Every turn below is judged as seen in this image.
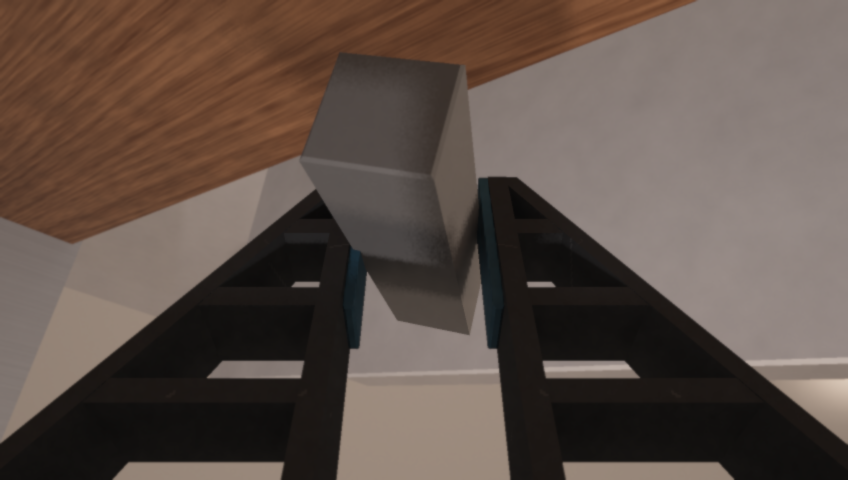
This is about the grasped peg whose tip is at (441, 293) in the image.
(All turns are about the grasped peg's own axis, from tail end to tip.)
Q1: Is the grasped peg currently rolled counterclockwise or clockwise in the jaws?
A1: clockwise
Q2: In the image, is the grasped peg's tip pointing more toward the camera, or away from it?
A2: away
